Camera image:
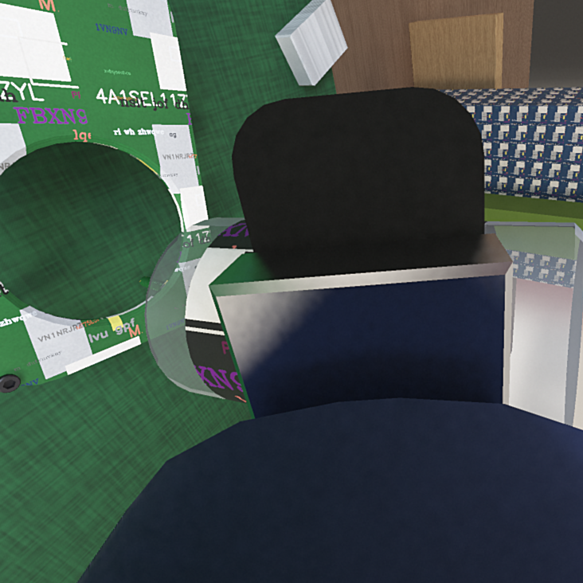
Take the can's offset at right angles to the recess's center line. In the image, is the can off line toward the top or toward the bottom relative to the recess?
Toward the bottom
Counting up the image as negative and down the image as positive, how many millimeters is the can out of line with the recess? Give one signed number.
+11.4 mm
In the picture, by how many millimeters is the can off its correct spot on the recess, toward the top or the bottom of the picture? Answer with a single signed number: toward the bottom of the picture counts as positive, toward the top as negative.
+11.4 mm
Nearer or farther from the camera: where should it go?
nearer
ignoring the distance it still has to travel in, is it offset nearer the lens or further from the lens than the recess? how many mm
further from the lens, 18.2 mm
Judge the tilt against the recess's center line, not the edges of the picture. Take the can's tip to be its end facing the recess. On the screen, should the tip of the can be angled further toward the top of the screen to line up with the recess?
Yes
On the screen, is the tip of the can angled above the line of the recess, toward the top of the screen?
No
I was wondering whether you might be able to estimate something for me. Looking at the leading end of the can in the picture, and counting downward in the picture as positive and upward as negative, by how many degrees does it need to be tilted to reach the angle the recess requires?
-8.5°
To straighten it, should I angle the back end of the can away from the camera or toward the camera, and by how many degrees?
Toward the camera, 4.8 degrees
